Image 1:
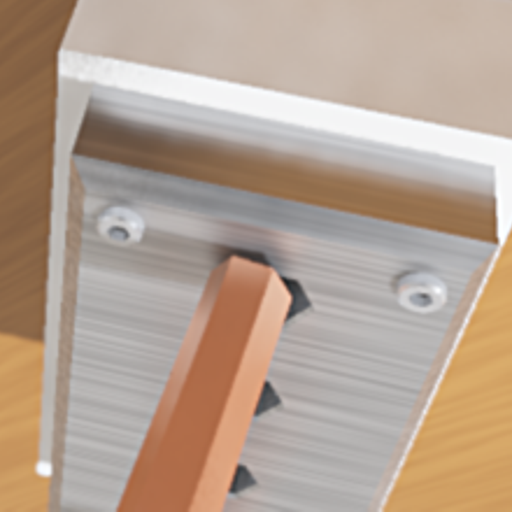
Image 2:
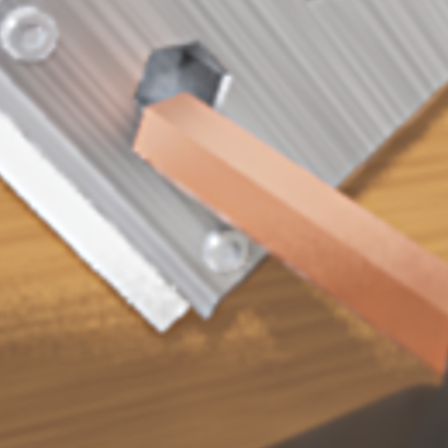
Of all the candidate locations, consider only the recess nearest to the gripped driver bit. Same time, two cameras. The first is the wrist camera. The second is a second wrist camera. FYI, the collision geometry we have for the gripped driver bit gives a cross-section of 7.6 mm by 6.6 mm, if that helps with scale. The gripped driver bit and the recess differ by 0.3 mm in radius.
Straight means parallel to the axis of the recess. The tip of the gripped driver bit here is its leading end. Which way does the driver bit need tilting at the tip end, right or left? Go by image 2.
Right
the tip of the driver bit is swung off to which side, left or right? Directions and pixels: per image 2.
left
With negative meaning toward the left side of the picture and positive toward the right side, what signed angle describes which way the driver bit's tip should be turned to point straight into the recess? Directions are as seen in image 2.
+7°
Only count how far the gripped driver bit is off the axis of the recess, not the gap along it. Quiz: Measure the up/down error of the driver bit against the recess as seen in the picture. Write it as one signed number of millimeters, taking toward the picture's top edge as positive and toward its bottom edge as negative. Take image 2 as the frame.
-3.3 mm
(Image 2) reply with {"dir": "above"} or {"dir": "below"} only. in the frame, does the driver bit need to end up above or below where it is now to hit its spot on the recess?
{"dir": "above"}
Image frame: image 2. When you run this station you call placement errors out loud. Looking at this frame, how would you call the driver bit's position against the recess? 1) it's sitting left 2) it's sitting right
1
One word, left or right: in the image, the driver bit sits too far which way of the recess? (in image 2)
left
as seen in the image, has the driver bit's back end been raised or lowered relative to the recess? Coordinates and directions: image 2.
it's been lowered.
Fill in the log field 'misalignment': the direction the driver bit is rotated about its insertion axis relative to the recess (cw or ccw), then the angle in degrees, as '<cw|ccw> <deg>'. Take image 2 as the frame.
ccw 4
